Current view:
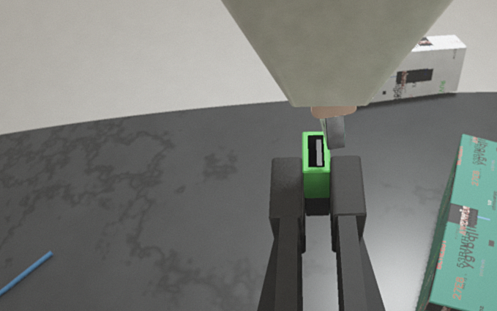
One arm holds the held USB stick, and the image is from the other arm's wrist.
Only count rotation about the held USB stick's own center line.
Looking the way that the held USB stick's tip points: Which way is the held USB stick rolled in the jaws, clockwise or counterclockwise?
Counterclockwise
